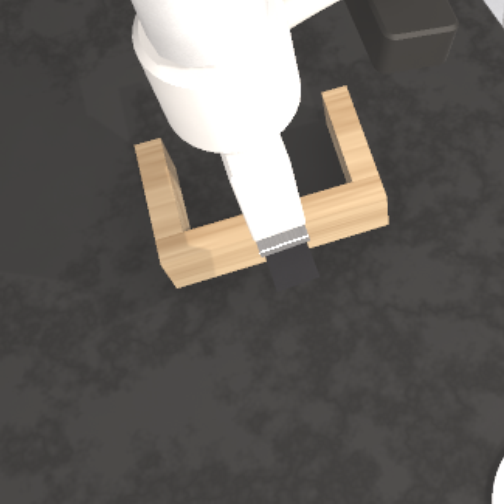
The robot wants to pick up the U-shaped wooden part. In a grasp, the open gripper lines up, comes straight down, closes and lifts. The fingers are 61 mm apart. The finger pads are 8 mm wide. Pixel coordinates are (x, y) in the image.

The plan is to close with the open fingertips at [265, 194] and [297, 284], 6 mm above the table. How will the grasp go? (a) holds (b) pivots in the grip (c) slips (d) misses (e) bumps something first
a
